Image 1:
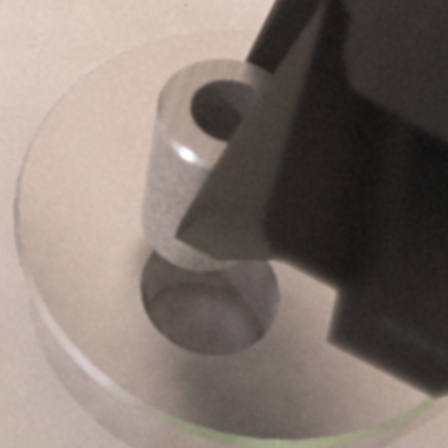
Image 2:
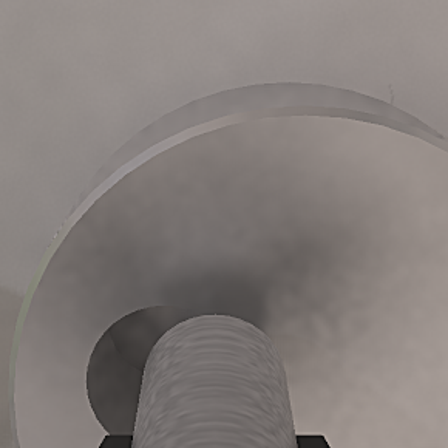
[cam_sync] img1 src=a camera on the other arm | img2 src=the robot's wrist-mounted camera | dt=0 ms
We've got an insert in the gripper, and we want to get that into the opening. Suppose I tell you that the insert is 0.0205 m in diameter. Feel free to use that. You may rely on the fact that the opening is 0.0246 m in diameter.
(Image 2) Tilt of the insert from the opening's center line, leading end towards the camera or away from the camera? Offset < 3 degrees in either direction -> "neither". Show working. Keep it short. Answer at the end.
Leading end at x=214, y=382
10 mm back along its center line: x=214, y=427
If it were straight, that would be at x=214, y=424
The difference has a component of 3.2 px away from the camera
At about 7.35 px/mm, that's 3.2 / 7.35 = 0.4 mm
Its tail end leans asin(0.4 / 10) = 2° that way, so its leading end points towards the camera
Answer: neither

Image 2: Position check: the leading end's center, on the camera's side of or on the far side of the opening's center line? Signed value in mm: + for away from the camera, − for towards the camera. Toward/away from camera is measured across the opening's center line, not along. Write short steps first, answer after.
Image 2: leading end at x=214, y=382, opening at x=164, y=381
Image 1: leading end at x=199, y=217, opening at x=209, y=288
Let g be the gap along the axis, d the offset away from image 2's camera, and s the offset to the right in image 2
s ≈ 7.4 mm
In image 2 it looks -0.7 mm out along the axis: 0.5 g + 0.86 d - 0.05 s = -0.7
In image 1 it looks -4.7 mm across the axis (right is positive): 0.99 d + 0.11 s = -4.7
Solving: g = 8.9 mm, d = -5.6 mm
Answer: -5.6

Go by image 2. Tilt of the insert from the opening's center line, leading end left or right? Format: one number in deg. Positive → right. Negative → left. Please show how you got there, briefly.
Leading end at x=214, y=382
10 mm back along its center line: x=214, y=427
If it were straight, that would be at x=214, y=424
The difference has a component of 0.0 px right
At about 7.7 px/mm, that's 0.0 / 7.7 = 0.0 mm
Its tail end leans asin(0.0 / 10) = 0° that way
Answer: 0

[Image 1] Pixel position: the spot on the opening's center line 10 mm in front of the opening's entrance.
x=216, y=261

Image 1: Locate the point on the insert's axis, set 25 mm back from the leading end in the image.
x=224, y=129

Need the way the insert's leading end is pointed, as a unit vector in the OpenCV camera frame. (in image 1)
[-0.04, 0.55, 0.83]

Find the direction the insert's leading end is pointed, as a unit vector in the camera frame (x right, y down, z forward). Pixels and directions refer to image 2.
[0.00, -0.12, 0.99]

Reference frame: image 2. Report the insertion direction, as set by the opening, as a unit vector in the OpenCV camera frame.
[0.00, -0.08, 1.00]

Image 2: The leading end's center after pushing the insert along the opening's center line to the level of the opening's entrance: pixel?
x=214, y=350

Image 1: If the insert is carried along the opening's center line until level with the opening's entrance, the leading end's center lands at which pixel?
x=194, y=243

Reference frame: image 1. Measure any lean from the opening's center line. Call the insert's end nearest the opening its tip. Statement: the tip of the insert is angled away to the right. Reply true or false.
false

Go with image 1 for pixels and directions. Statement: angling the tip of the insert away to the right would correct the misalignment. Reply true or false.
true

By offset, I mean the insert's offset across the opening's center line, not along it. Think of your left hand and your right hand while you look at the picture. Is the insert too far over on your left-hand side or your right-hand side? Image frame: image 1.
It's too far over on the left-hand side.
